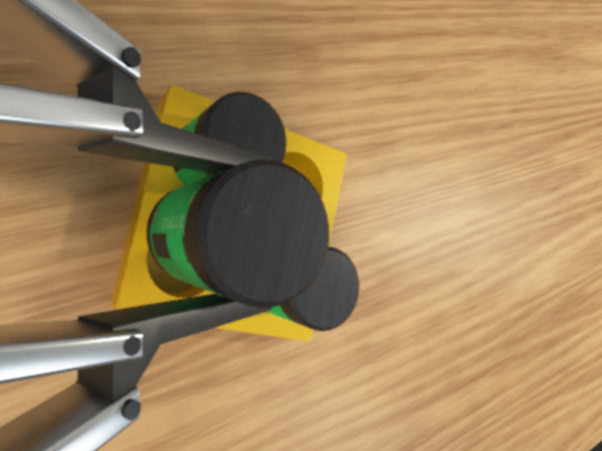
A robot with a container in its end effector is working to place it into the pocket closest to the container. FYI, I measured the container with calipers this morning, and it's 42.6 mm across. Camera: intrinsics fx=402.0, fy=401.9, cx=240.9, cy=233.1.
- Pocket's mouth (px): [185, 258]
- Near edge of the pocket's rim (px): [146, 255]
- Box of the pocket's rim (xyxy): [146, 220, 221, 297]
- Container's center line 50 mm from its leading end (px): [237, 233]
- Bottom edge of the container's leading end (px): [187, 276]
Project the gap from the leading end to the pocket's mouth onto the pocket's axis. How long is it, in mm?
Unclear from this far: roughly 28 to 52 mm. A closer look would help.
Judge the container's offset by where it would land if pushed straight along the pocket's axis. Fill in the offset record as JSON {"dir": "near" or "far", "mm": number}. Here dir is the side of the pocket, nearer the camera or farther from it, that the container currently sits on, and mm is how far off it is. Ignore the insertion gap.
{"dir": "near", "mm": 11.2}
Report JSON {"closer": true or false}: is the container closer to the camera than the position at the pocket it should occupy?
{"closer": true}
